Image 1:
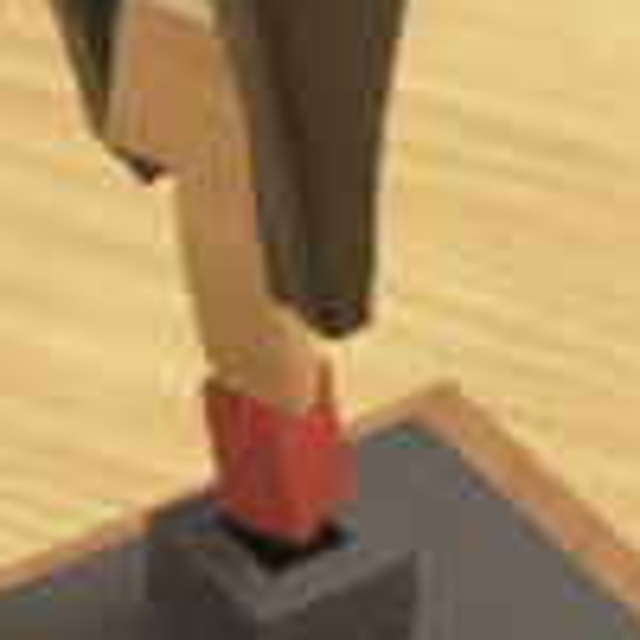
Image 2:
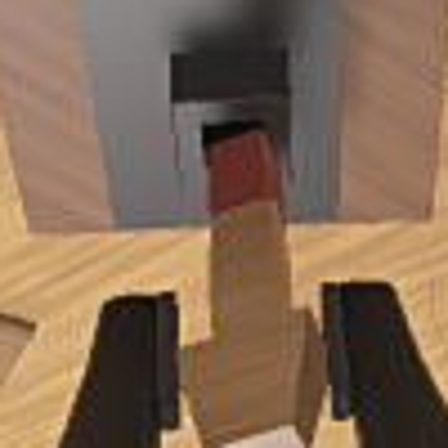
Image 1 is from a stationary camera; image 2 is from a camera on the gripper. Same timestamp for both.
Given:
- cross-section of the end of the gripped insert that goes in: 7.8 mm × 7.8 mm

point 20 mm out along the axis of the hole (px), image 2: (235, 253)
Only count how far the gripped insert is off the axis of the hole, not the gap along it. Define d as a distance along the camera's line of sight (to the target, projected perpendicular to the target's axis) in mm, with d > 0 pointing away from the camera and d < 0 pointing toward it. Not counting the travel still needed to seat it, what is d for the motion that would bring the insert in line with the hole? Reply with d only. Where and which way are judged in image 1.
-2.3
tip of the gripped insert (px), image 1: (288, 502)
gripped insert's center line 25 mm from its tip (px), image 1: (247, 285)
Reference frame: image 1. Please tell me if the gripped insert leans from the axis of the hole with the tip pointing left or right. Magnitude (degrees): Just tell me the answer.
right, 9°
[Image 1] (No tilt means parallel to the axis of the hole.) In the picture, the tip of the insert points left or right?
right
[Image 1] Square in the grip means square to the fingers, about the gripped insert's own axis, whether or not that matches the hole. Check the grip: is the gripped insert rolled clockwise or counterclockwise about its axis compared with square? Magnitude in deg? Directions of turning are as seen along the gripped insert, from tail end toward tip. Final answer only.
counterclockwise, 19°
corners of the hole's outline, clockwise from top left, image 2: (200, 122), (263, 120), (265, 166), (204, 168)
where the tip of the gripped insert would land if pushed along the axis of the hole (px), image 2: (245, 153)
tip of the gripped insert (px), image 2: (245, 158)
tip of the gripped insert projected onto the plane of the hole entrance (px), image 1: (287, 512)
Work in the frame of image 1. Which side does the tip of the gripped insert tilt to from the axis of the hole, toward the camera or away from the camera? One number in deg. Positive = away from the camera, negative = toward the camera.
6
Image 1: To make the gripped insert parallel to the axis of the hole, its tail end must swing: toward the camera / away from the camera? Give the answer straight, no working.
away
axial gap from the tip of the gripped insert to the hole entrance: 1.0 mm
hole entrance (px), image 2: (233, 145)
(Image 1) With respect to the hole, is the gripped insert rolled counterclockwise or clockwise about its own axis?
counterclockwise
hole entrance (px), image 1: (282, 529)
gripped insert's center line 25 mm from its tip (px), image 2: (249, 270)
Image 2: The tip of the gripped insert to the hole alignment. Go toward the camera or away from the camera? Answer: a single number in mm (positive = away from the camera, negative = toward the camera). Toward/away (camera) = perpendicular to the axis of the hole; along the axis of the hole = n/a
-1.6
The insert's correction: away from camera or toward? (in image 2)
Toward the camera.
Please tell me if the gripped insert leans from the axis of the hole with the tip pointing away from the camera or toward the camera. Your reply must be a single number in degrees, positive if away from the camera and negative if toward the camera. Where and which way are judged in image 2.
11
